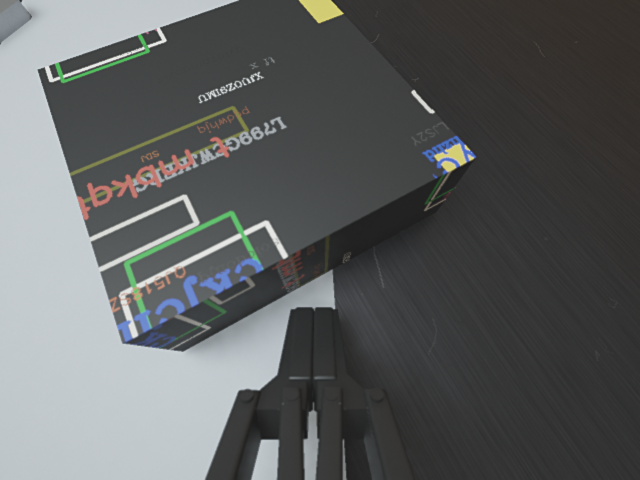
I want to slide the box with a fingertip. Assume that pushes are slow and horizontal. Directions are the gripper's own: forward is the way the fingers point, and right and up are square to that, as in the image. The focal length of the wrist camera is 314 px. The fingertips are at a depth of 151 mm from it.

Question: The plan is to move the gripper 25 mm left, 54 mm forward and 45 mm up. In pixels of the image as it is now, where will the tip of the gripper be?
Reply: (270, 195)

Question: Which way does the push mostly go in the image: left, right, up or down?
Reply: up

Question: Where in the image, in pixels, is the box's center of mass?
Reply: (251, 146)

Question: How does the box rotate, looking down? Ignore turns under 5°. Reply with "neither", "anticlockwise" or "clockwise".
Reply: neither

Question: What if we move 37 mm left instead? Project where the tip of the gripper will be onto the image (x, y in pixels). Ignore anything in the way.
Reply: (237, 323)
